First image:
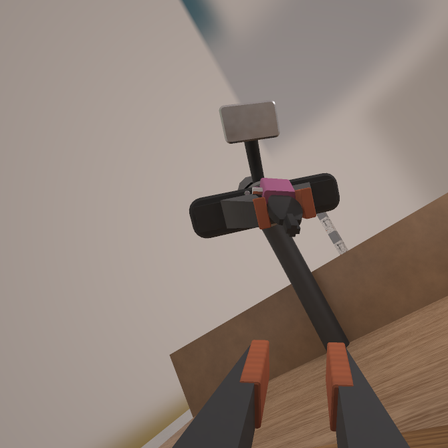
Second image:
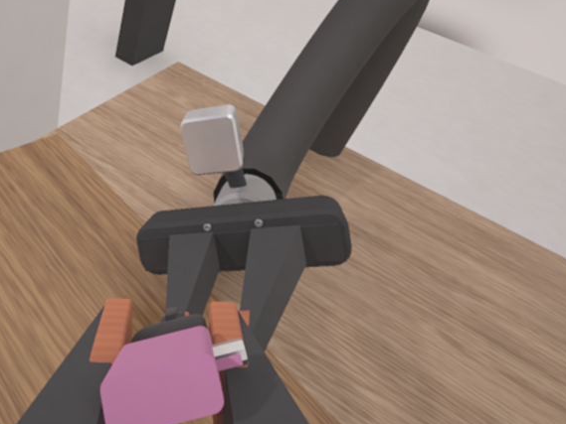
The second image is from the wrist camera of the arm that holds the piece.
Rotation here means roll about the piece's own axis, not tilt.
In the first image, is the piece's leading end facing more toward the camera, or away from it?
Toward
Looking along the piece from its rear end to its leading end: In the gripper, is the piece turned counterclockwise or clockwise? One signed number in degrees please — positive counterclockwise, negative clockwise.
15
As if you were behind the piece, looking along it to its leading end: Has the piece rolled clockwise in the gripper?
No
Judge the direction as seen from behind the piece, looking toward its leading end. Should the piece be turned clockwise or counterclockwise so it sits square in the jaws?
Clockwise
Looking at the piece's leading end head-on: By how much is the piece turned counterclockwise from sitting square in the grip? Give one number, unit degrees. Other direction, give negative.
-15
